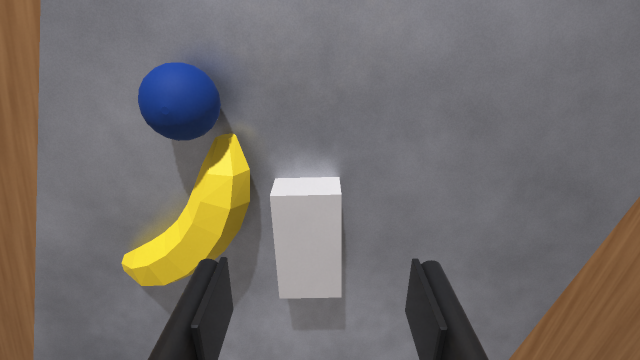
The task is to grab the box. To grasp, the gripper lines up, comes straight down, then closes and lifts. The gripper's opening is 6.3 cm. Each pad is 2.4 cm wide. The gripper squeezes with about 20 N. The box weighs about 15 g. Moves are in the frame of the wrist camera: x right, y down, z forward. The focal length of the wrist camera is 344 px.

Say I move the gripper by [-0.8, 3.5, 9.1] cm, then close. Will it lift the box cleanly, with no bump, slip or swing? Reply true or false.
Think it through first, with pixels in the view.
Open fingertips: [255, 295] and [357, 296]
Their height above the table: 1.5 cm
Way in: clear.
The fingers overlap it by 0.8 cm from their tips.
Width at the pads: 3.6 cm
Once gripped, the pads press on it head-on.
Weight: about 15 g
Center of mass: [308, 238], 3.2 cm horizontally from the middle of where it's gripped
The pads can hold that.
Answer: true
